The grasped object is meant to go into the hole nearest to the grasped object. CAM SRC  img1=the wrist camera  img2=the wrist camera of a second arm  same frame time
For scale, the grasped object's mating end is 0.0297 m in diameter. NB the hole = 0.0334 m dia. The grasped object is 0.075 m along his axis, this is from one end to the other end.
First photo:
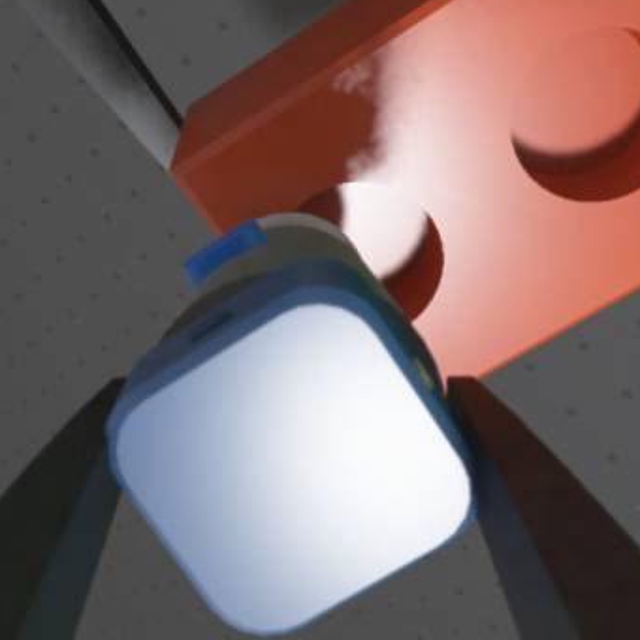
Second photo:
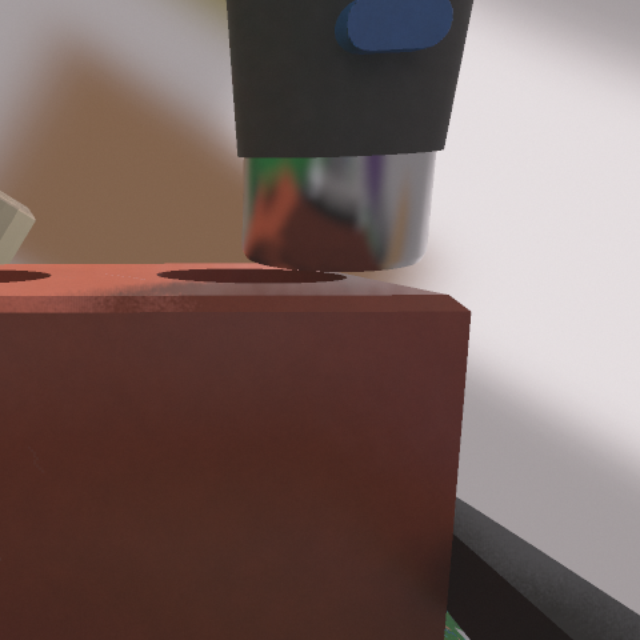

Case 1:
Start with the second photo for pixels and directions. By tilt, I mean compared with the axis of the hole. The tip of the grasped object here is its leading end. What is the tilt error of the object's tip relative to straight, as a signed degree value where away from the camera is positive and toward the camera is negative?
+8°
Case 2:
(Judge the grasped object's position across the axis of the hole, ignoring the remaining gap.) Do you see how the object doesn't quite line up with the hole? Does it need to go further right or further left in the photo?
It needs to go further left.
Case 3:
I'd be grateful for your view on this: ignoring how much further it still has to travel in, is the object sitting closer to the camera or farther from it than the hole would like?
closer
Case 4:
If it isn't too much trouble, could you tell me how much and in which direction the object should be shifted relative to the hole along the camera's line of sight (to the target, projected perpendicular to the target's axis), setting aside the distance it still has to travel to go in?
0.9 mm away from the camera
